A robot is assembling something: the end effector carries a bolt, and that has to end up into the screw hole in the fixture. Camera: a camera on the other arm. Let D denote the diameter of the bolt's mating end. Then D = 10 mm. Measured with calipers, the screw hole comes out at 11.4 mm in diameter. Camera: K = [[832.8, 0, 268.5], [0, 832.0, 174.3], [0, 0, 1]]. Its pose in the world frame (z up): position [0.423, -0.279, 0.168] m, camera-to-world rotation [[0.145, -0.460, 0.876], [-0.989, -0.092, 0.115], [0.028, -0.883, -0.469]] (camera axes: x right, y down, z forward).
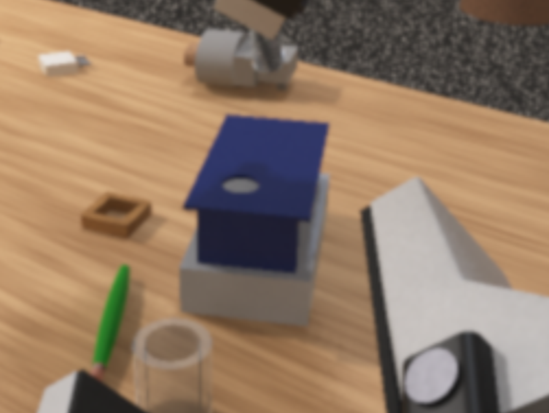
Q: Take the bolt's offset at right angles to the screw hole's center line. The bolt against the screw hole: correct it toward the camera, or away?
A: toward the camera

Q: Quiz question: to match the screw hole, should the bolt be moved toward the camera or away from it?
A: Toward it

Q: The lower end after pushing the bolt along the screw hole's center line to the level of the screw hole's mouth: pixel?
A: x=266, y=152

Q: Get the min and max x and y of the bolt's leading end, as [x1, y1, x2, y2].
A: [253, 54, 284, 73]

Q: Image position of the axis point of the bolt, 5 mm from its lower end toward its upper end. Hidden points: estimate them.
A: x=267, y=51

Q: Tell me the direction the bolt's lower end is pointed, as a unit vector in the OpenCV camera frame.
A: [0.06, 0.69, 0.72]

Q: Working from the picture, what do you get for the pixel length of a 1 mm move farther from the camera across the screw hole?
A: 1.6

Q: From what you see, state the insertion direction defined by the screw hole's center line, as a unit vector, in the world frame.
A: [0.00, 0.00, -1.00]

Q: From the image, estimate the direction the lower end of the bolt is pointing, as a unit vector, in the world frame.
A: [0.32, -0.04, -0.95]

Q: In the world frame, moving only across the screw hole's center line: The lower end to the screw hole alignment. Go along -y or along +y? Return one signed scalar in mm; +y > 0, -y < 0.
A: 4.4

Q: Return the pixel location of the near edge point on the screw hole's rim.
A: x=240, y=192

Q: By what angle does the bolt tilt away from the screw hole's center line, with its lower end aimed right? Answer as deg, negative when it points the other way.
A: 5

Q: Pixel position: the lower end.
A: x=268, y=64

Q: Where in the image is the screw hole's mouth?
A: x=240, y=183

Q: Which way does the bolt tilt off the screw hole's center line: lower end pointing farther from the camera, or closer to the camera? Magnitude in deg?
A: Farther, 18°

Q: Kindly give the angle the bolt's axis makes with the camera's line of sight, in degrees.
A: 52°
